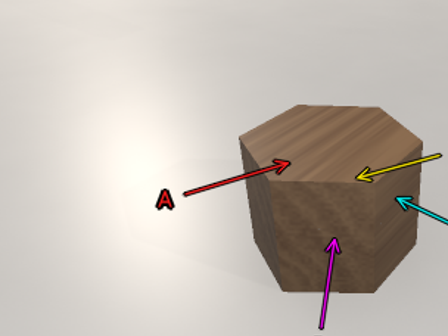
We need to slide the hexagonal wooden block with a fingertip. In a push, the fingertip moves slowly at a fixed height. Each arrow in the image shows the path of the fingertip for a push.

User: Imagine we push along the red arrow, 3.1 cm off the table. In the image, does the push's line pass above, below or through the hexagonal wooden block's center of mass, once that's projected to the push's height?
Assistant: Above it

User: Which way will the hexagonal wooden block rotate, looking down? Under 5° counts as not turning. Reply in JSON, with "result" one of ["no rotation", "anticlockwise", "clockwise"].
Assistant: {"result": "clockwise"}
